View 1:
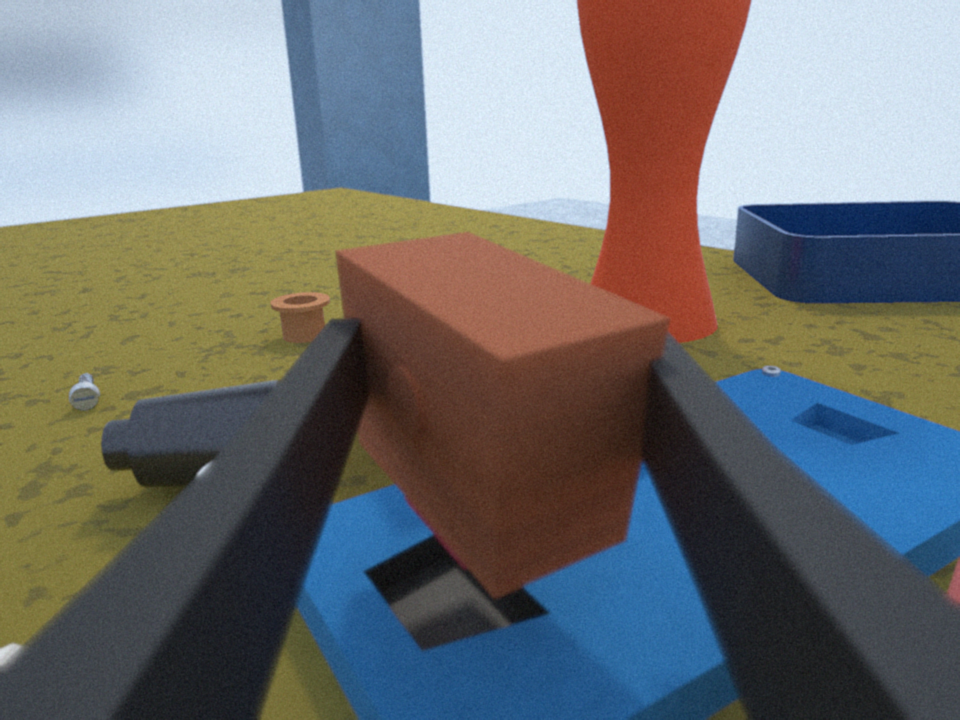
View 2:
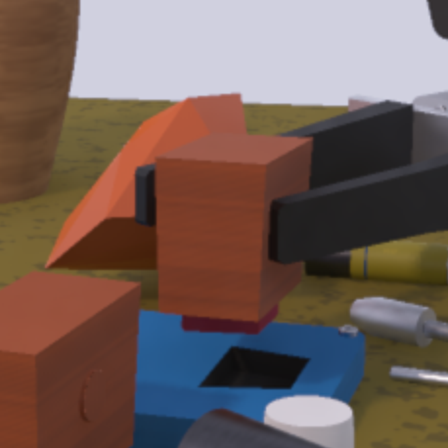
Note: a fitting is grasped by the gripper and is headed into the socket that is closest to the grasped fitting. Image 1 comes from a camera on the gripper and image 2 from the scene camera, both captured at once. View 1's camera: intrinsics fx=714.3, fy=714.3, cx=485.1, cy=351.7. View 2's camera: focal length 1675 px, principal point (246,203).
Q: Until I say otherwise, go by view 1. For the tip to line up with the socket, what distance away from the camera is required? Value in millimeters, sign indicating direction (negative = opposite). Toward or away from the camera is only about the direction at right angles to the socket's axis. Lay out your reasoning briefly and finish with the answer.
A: View 1: tip at (478,518), socket at (446,584)
View 2: tip at (232,322), socket at (257,369)
Let g be the gap along the axis, d the offset away from view 1's camera, and s the offset to the right in view 1
s ≈ 6.9 mm
In view 1 it looks 11.7 mm out along the axis: 0.79 g + 0.61 d - 0.02 s = 11.7
In view 2 it looks 12.8 mm out along the axis: 0.94 g - 0.25 d + 0.22 s = 12.8
Solving: g = 12.8 mm, d = 2.9 mm
So: -2.9
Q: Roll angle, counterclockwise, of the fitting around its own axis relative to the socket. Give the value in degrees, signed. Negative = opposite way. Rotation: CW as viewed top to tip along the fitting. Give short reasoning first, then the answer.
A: Across its tip, its midline runs from (434,535) to (520,503)
Matched to the socket, that would run from (434,535) to (520,503)
So it's rolled about 0°
So: 0
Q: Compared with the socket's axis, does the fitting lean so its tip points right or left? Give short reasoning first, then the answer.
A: Tip at (478,518)
30 mm back along its center line: (480,379)
If it were straight, that would be at (473,375)
The difference has a component of 6.2 px right
At about 5.6 px/mm, that's 6.2 / 5.6 = 1.1 mm
Its top leans asin(1.1 / 30) = 2° that way, so its tip points left
So: left
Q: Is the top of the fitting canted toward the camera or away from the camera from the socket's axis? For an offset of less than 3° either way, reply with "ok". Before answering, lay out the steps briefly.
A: Tip at (478,518)
30 mm back along its center line: (480,379)
If it were straight, that would be at (473,375)
The difference has a component of 4.3 px toward the camera
At about 2.1 px/mm, that's 4.3 / 2.1 = 2.0 mm
Its top leans asin(2.0 / 30) = 4° that way, so its tip points away from the camera
So: toward
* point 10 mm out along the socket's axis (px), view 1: (444,541)
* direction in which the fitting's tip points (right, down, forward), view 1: [-0.01, 0.92, 0.40]
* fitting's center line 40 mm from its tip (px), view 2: (237,178)
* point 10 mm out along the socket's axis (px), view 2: (258,334)
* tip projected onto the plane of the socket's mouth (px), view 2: (232,366)
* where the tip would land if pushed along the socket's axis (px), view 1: (480,573)
